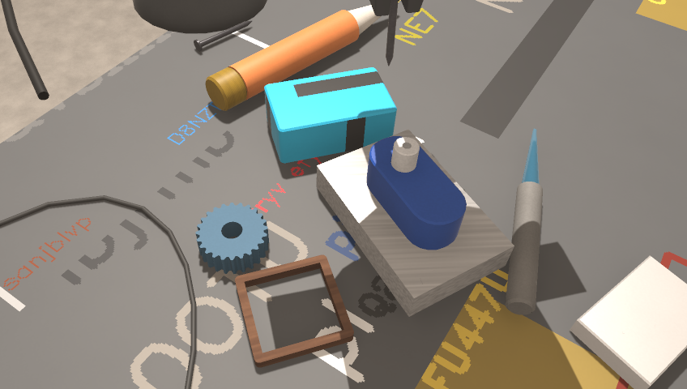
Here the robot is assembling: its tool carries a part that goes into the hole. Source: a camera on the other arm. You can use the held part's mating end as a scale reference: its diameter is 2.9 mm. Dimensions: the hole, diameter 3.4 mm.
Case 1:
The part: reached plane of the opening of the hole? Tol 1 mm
No
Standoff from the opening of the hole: 12.8 mm
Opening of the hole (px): (406, 145)
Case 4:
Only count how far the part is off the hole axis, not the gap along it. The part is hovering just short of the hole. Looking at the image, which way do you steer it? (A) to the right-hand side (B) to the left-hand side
A
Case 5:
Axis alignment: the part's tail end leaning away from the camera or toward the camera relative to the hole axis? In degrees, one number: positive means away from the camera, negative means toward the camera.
-1
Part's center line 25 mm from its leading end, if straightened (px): (395, 8)
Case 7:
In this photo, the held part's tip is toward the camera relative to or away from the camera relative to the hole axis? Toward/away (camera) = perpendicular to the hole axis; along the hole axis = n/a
Away
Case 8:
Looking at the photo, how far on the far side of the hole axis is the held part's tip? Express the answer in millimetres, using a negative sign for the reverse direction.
28.8
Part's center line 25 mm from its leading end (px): (393, 8)
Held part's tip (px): (388, 65)
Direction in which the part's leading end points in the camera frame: [-0.01, 0.63, 0.78]
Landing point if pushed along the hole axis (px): (385, 91)
